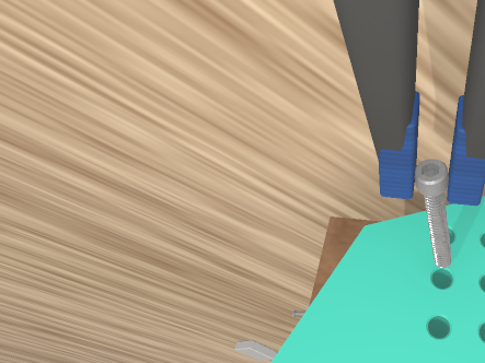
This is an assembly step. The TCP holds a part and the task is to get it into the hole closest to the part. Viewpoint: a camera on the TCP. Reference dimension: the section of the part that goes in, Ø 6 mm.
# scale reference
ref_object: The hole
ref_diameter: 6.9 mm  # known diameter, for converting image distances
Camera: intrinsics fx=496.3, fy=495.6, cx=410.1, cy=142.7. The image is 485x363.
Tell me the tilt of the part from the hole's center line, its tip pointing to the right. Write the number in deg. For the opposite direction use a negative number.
+9

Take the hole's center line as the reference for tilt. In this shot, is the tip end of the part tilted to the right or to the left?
It's tilted to the right.

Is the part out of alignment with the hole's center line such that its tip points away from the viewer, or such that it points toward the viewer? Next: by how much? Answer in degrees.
5° toward

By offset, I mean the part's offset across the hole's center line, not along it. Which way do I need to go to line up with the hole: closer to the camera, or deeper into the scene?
Closer to the camera.
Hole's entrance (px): (442, 277)
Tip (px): (443, 261)
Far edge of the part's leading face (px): (444, 253)
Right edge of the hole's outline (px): (452, 279)
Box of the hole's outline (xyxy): [431, 268, 452, 287]
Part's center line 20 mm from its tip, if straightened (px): (447, 231)
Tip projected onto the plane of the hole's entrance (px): (442, 263)
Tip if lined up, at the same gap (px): (442, 275)
